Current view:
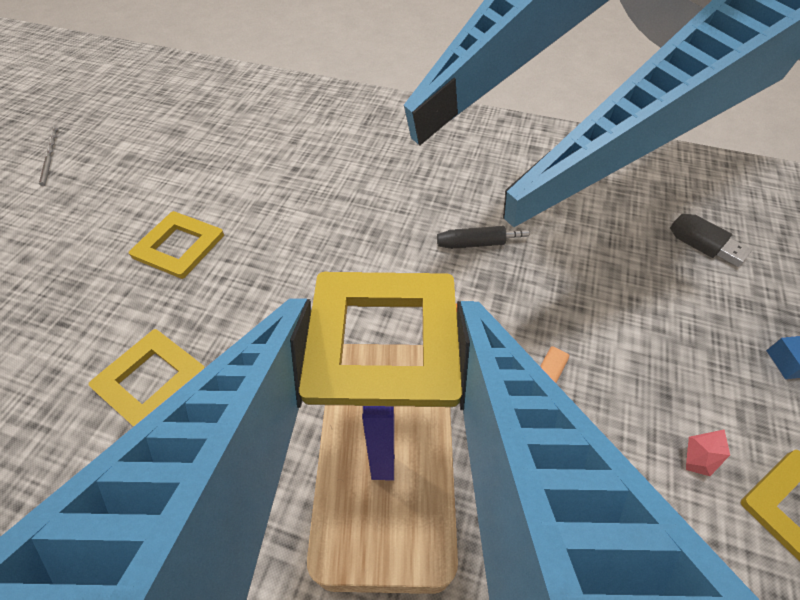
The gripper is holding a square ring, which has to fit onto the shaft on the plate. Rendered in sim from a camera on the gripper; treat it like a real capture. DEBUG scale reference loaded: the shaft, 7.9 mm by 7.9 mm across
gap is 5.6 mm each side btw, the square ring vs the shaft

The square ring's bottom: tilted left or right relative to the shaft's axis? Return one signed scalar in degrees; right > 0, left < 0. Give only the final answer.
0
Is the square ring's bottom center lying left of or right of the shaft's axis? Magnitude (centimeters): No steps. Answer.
Right, 0.23 cm
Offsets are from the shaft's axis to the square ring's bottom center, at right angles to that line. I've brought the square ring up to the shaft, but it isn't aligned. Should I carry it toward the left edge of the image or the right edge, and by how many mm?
The left edge, 2.3 mm
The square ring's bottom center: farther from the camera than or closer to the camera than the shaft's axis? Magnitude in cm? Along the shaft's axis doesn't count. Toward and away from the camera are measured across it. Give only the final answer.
Farther, 0.98 cm
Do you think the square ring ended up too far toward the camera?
No
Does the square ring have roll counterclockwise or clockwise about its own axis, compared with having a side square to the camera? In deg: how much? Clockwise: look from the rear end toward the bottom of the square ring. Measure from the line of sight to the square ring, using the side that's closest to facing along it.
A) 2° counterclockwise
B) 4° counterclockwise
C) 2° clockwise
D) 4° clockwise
D
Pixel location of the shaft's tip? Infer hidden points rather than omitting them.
[378, 402]
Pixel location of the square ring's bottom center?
[383, 339]
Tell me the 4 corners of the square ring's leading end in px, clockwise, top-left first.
[319, 281], [452, 283], [460, 408], [301, 405]
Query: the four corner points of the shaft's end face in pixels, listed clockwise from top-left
[365, 390], [391, 390], [390, 414], [364, 414]
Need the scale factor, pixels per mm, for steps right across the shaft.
3.9
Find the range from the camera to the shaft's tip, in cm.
12.5 cm
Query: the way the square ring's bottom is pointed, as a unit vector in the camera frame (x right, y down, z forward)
[0.00, 0.60, 0.80]
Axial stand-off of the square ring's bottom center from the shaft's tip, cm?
1.48 cm
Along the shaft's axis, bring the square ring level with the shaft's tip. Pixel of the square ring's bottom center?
[384, 367]
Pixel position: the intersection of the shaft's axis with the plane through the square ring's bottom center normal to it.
[376, 375]
